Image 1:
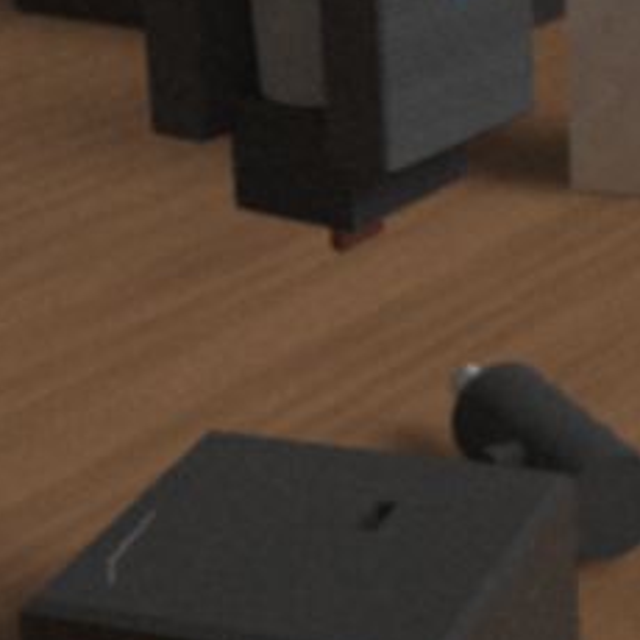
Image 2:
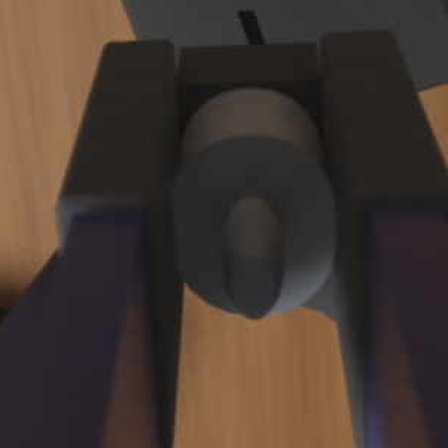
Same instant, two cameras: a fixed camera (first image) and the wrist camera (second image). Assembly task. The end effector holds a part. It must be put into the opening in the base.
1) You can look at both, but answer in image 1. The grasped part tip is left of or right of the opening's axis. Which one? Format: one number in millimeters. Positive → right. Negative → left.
-0.6

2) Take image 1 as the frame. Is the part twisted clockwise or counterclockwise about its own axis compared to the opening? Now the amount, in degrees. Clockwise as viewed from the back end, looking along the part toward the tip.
Clockwise, 16°

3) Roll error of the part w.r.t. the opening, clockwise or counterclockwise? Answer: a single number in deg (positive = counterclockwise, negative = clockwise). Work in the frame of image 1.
-16

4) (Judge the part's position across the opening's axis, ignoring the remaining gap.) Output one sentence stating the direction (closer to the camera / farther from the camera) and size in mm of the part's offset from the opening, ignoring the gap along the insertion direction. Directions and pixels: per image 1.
The part is 1.7 mm closer to the camera.

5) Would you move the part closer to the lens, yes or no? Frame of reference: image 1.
No
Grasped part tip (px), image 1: (355, 241)
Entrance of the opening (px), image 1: (376, 516)
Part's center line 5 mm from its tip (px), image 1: (352, 190)
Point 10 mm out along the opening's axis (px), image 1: (371, 419)
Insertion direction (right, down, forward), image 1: [0.07, 0.97, 0.25]
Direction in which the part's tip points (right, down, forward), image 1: [0.08, 0.96, 0.27]
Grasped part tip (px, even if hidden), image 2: (250, 106)
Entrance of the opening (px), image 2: (252, 32)
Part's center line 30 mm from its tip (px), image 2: (252, 241)
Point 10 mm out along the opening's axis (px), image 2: (254, 59)
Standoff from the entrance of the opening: 28.5 mm
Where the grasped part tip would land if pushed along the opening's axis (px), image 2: (248, 20)
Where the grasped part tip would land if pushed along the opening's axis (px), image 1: (370, 524)
